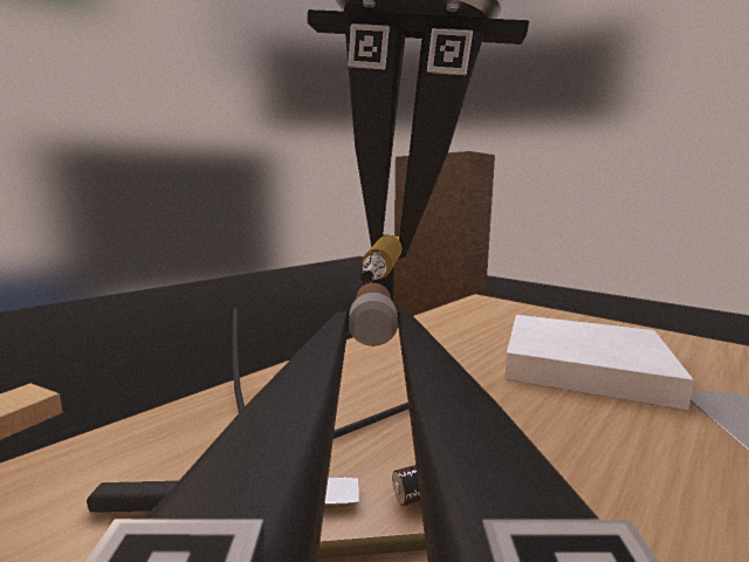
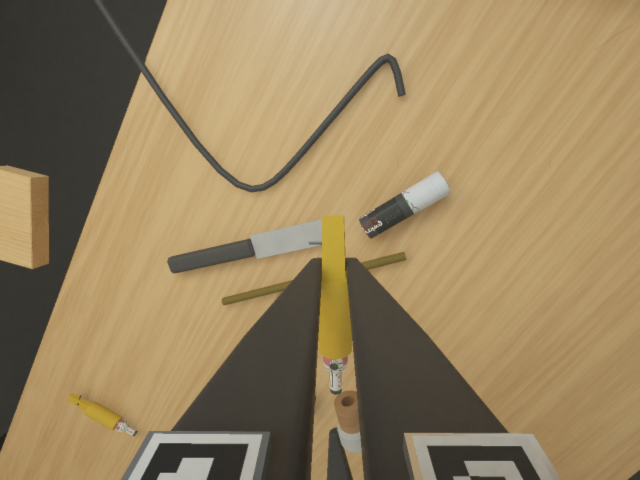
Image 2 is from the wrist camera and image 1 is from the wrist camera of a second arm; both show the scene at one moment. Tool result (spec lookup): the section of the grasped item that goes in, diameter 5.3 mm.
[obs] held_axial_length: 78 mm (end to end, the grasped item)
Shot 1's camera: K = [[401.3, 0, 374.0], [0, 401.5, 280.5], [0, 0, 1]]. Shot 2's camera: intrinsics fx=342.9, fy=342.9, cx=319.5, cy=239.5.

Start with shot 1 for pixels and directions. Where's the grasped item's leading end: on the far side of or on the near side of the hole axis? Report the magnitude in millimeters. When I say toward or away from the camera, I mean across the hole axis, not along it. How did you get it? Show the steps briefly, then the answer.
Shot 1: tip at [366, 277], hole at [373, 299]
Shot 2: tip at [335, 390], hole at [347, 401]
Let g be the gap along the axis, d the offset away from shot 1's camera, and s the offset to the right in shot 1
s ≈ -2.8 mm
In shot 1 it looks 8.5 mm out along the axis: 0.36 g - 0.93 d - 0.02 s = 8.5
In shot 2 it looks 5.3 mm out along the axis: 0.72 g + 0.68 d - 0.15 s = 5.3
Solving: g = 11.2 mm, d = -4.7 mm
So: 4.7 mm to the near side
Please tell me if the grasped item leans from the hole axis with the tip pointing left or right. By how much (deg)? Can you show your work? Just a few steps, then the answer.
Tip at [366, 277]
50 mm back along its center line: [387, 249]
If it were straight, that would be at [368, 248]
The difference has a component of 19.3 px right
At about 1.95 px/mm, that's 19.3 / 1.95 = 9.9 mm
Its rear end leans asin(9.9 / 50) = 11° that way, so its tip points left
So: 11 degrees left
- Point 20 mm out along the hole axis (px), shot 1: [373, 282]
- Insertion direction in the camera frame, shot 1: [0.00, 0.31, -0.95]
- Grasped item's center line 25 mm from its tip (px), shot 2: [335, 341]
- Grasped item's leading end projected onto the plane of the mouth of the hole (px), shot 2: [341, 410]
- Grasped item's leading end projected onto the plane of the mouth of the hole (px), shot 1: [366, 287]
